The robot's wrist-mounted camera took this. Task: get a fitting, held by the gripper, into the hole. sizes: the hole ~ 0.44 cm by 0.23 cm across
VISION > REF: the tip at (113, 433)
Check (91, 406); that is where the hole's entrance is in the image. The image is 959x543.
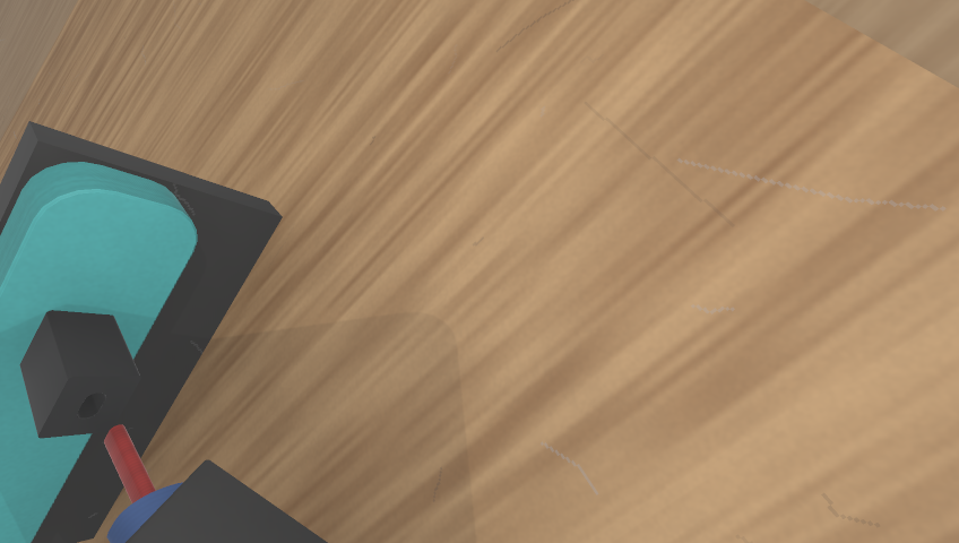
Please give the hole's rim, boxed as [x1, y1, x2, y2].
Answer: [77, 393, 105, 418]
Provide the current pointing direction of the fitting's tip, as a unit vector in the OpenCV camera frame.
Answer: [-0.66, -0.65, 0.38]
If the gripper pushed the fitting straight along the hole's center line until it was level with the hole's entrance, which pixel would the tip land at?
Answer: (110, 424)
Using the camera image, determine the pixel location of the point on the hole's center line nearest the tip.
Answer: (95, 415)
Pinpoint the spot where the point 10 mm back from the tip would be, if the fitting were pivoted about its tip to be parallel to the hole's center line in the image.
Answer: (134, 491)
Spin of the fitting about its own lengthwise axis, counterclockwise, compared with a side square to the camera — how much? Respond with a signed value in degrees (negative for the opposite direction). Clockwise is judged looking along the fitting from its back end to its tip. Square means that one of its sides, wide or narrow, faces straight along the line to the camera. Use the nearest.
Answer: -27.5
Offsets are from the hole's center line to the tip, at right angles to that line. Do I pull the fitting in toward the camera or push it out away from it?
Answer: Pull it in toward the camera, 5.0 mm.
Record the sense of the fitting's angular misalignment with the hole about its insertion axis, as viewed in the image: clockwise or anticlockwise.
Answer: anticlockwise
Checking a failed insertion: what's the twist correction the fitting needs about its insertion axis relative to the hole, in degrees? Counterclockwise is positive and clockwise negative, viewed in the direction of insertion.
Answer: -5.3°
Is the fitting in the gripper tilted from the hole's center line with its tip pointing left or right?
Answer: left
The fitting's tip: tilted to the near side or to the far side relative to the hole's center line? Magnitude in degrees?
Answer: near side, 8.4 degrees
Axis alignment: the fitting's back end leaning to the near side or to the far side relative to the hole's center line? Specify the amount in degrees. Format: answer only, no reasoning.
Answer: far side, 8.4 degrees
